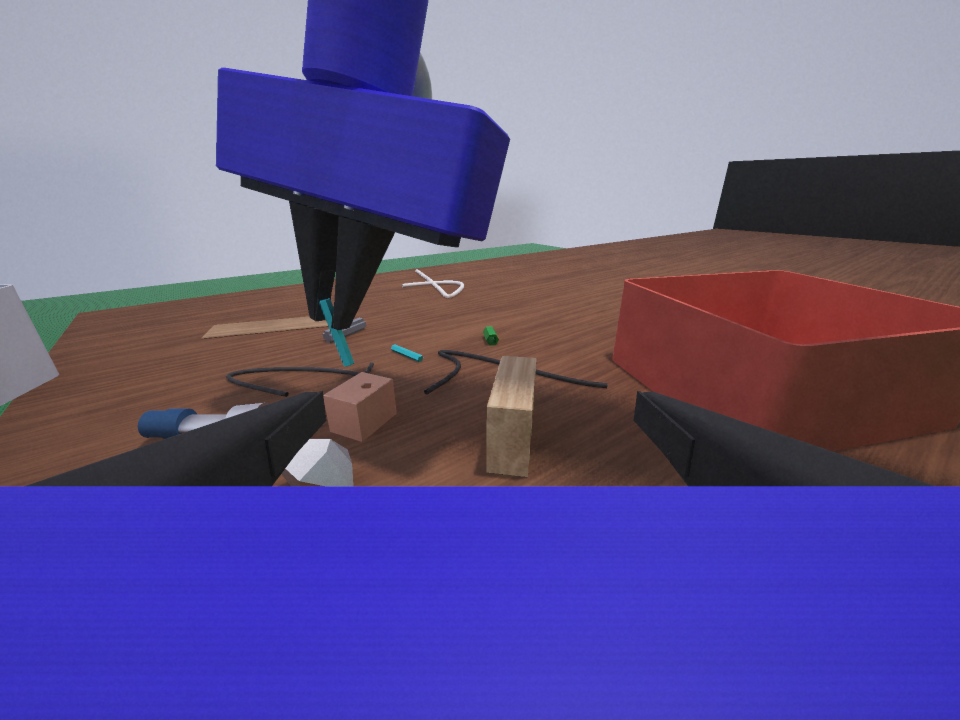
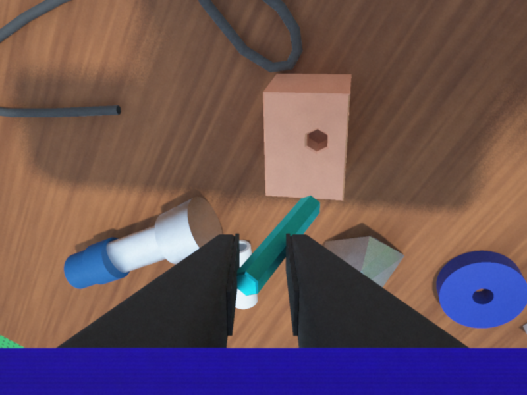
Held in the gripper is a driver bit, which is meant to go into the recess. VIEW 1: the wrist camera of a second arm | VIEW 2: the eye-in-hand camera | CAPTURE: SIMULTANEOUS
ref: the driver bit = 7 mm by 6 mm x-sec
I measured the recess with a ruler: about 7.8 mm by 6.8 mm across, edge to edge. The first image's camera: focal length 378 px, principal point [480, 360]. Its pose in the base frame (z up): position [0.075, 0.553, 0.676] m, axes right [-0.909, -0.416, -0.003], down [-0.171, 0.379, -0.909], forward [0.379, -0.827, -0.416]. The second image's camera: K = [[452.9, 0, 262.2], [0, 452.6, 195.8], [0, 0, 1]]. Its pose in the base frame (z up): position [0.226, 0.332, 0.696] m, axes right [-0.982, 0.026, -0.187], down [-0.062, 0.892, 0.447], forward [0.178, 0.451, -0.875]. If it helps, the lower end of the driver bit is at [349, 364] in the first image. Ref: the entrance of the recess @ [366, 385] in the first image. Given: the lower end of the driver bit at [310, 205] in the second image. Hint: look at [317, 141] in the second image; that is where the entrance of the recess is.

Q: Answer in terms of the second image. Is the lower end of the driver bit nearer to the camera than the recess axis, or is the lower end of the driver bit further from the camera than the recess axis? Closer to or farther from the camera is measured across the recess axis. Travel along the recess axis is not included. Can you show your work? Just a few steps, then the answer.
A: The second image: tip at [310, 205], recess at [317, 141]
The first image: tip at [349, 364], recess at [366, 385]
Let g be the gap along the axis, d the offset away from the second image's camera, and s the offset to the right in the second image
s ≈ 2.4 mm
In the second image it looks 18.7 mm out along the axis: 0.35 g + 0.94 d - 0.02 s = 18.7
In the first image it looks 14.2 mm out along the axis: 0.89 g - 0.27 d - 0.37 s = 14.2
Solving: g = 20.7 mm, d = 12.2 mm
Final answer: further

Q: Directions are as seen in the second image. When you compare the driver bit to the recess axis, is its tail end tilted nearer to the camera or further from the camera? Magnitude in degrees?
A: further, 3 degrees

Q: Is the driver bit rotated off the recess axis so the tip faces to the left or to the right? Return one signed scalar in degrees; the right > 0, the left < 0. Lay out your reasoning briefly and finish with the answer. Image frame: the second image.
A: Tip at [310, 205]
30 mm back along its center line: [267, 258]
If it were straight, that would be at [299, 263]
The difference has a component of 32.5 px to the left
At about 4.15 px/mm, that's 32.5 / 4.15 = 7.8 mm
Its tail end leans asin(7.8 / 30) = 15° that way, so its tip points to the right
Final answer: 15
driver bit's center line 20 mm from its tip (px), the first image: [337, 334]
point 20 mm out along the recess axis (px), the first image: [362, 358]
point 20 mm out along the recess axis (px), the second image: [311, 164]
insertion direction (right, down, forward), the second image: [0.19, -0.45, 0.87]
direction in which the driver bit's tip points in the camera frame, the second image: [0.44, -0.42, 0.79]
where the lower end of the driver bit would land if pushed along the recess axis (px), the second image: [316, 176]
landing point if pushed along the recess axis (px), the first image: [353, 394]
